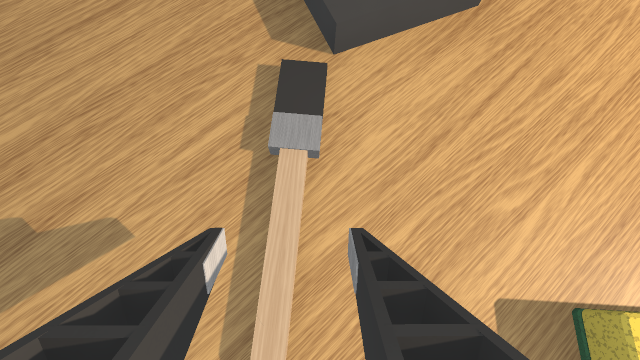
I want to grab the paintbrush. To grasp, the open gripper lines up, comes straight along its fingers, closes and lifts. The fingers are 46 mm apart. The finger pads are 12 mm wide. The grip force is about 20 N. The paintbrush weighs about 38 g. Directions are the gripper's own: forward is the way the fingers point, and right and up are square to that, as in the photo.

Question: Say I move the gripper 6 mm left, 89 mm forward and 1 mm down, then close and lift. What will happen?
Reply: It's held firmly, and lifts cleanly.
